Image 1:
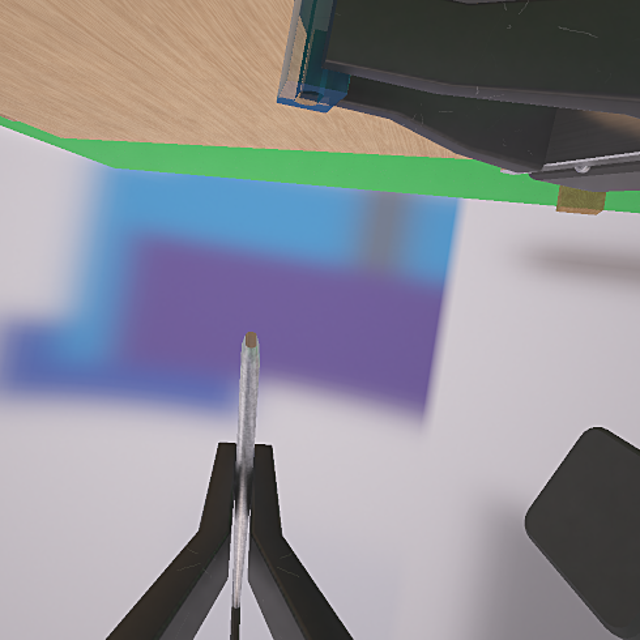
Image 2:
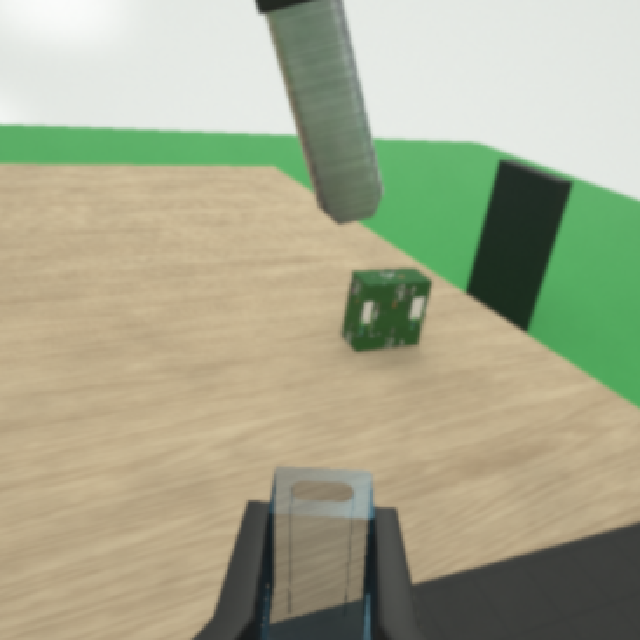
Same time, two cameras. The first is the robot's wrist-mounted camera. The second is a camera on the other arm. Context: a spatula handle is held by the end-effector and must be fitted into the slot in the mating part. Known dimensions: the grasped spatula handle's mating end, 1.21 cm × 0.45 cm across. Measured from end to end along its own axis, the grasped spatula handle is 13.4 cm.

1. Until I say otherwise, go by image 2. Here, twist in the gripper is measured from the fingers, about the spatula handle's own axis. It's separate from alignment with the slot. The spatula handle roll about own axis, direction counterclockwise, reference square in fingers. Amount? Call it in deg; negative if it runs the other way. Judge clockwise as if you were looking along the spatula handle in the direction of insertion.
-2

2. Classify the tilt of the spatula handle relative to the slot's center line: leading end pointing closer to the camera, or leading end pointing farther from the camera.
Farther

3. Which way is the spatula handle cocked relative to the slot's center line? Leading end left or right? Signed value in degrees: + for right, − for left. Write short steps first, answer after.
Leading end at (355,218)
30 mm back along its center line: (314,50)
If it were straight, that would be at (365,41)
The difference has a component of 50.4 px left
At about 6.3 px/mm, that's 50.4 / 6.3 = 8.0 mm
Its back end leans asin(8.0 / 30) = 15° that way, so its leading end points right
So: 15

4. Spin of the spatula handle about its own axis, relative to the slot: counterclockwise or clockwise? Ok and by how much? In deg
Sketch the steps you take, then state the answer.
Across its leading end, its midline runs from (335,222) to (374,213)
Matched to the slot, that would run from (335,222) to (374,214)
So it's rolled about 2° counterclockwise
So: 2° counterclockwise

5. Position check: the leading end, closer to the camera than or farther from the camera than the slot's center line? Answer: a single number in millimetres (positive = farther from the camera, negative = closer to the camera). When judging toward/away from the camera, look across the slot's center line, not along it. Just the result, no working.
3.5
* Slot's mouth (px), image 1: (308,98)
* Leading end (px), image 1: (251,339)
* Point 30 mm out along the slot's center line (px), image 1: (285,221)
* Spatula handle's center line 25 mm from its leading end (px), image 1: (246,422)
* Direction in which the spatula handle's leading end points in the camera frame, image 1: [0.06, -0.94, -0.35]
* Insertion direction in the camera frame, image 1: [0.18, -0.98, -0.07]
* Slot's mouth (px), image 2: (322,491)
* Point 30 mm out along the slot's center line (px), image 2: (327,368)
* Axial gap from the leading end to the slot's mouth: 59.4 mm
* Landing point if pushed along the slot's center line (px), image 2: (340,480)
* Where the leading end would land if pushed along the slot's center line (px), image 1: (297,91)

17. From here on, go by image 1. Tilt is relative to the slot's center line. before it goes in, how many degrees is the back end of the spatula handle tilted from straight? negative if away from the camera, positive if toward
-17°
